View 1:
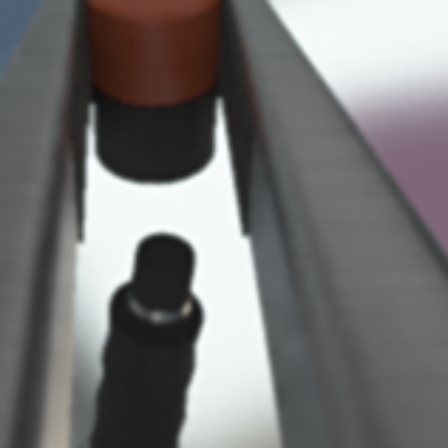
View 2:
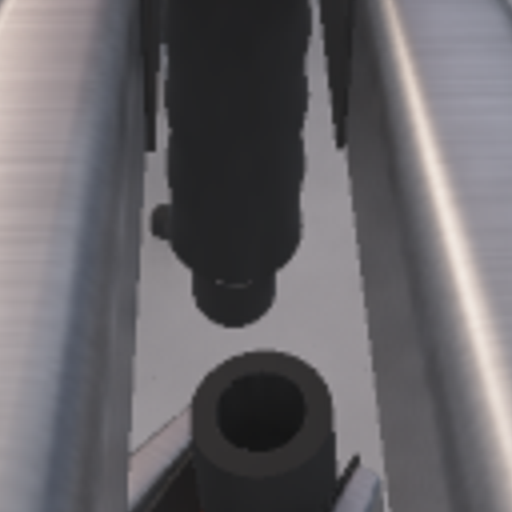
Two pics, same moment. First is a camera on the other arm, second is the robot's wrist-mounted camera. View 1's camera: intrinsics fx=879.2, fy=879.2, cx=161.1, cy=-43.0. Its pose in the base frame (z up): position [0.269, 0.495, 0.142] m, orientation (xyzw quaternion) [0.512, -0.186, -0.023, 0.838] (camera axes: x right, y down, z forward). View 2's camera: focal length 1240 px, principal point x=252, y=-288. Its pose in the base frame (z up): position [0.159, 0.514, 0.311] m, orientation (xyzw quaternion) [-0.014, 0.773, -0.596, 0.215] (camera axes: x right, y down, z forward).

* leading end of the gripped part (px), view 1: x=166, y=251
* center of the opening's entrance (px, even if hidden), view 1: x=155, y=145
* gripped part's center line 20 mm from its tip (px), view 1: x=148, y=360
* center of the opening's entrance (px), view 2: x=261, y=410
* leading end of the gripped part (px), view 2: x=234, y=292
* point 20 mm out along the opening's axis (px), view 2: x=247, y=272
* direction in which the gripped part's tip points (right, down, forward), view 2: [-0.01, 0.89, 0.46]
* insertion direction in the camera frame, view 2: [0.08, 0.93, 0.35]
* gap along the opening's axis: 17.4 mm
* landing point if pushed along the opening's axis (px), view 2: x=246, y=411
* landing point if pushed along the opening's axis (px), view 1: x=165, y=149
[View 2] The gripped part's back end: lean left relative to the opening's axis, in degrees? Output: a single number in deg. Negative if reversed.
-4.5
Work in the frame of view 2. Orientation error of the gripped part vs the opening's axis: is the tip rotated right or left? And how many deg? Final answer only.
4.5° left
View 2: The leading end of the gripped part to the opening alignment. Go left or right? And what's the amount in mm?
1.6 mm right
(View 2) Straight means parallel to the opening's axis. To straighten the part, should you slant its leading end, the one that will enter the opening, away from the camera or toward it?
toward
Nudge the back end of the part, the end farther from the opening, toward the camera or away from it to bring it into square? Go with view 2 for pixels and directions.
Away from it
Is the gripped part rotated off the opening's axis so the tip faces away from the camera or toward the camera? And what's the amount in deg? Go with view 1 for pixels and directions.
3.5° away
